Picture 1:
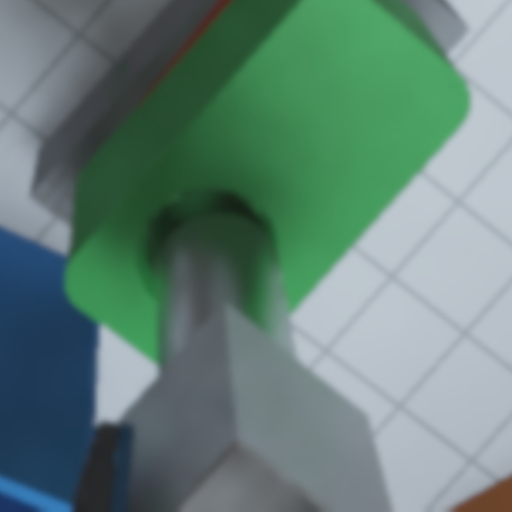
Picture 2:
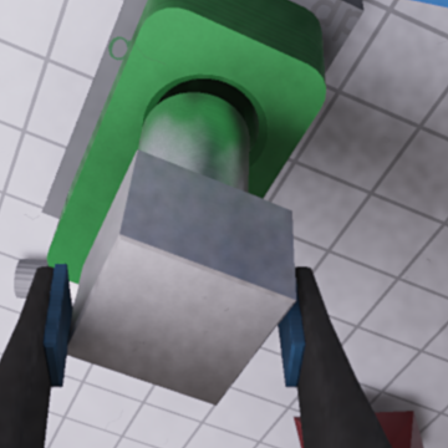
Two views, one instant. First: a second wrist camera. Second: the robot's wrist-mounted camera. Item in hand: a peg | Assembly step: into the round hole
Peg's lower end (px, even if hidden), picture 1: x=217, y=264
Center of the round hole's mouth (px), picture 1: x=207, y=254
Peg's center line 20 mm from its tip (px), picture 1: x=225, y=345
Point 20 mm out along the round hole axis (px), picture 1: x=216, y=333
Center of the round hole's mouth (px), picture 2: x=204, y=131
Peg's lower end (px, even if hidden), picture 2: x=195, y=136
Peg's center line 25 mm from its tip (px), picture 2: x=187, y=203
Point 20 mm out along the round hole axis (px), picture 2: x=197, y=182
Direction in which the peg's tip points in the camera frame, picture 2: [0.09, -0.66, 0.75]
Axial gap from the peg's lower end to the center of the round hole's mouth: 2.3 mm
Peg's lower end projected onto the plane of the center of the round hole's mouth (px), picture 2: x=196, y=130
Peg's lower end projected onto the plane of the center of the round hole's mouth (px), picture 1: x=216, y=256
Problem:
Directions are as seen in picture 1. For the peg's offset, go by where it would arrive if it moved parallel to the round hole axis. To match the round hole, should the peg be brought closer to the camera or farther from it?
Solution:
Closer
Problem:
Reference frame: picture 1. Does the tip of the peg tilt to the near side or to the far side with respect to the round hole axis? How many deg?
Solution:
0°
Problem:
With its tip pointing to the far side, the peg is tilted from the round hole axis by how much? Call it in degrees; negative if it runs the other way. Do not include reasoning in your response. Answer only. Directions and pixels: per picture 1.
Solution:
0
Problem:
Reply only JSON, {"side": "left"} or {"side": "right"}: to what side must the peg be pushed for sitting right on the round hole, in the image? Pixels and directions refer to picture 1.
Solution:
{"side": "left"}
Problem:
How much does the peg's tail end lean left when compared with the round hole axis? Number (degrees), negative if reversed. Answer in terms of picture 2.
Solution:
-1
